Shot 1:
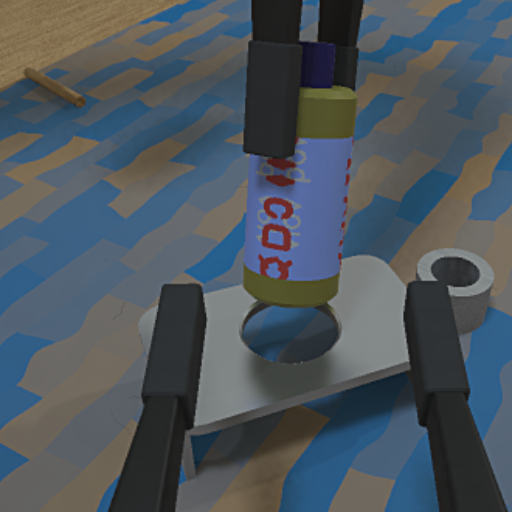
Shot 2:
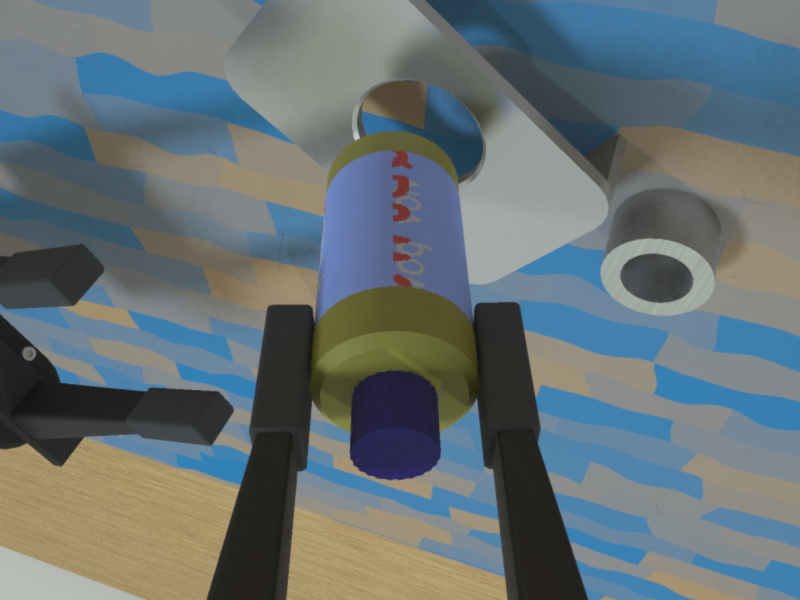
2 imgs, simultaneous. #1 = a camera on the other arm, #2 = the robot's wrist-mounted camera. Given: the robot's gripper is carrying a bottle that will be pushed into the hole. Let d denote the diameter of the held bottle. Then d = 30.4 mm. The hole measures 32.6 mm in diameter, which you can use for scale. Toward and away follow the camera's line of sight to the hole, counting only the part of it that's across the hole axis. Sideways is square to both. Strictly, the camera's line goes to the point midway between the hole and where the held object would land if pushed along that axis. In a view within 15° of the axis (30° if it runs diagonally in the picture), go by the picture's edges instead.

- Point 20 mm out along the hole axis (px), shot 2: (390, 192)
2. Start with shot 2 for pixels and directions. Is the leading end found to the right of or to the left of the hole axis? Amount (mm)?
Left, 1 mm
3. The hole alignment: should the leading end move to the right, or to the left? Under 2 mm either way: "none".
none
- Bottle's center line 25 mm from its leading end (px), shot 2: (393, 252)
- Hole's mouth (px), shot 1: (290, 326)
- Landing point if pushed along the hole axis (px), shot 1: (290, 328)
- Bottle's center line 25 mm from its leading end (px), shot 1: (295, 216)
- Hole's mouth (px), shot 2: (417, 140)
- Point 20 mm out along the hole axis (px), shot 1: (290, 280)
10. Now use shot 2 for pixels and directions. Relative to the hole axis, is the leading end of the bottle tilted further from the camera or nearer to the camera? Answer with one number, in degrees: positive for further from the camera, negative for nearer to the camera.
13
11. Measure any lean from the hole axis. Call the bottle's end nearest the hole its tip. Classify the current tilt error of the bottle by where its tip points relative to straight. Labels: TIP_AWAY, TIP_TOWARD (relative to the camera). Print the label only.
TIP_AWAY
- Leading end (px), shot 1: (290, 292)
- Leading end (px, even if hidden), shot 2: (392, 182)
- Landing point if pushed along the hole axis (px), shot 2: (413, 140)
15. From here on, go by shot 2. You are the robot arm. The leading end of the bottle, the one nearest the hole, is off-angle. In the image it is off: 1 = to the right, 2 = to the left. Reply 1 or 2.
2
